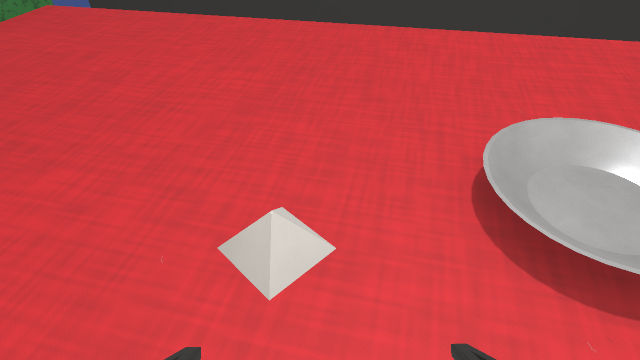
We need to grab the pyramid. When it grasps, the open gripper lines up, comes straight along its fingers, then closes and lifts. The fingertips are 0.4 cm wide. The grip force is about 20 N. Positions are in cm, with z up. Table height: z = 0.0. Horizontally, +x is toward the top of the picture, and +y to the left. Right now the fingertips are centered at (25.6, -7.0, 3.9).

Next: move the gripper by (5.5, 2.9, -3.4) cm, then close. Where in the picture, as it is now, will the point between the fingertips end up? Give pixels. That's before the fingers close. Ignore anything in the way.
(269, 280)

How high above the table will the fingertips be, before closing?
0.4 cm

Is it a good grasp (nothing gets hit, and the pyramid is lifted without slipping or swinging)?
No
